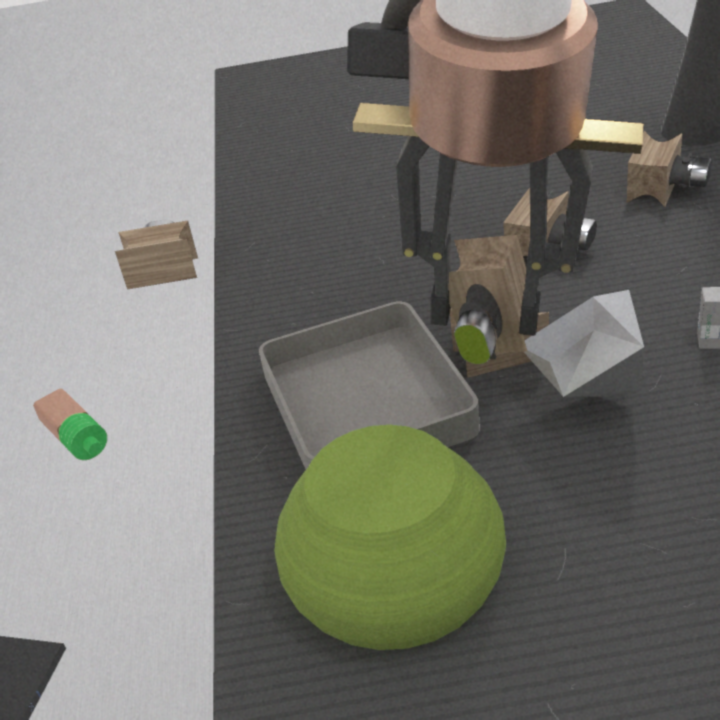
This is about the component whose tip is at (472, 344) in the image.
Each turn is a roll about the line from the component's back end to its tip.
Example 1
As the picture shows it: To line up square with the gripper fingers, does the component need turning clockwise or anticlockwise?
clockwise
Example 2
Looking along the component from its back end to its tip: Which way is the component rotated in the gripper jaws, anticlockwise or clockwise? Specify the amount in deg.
17 degrees clockwise
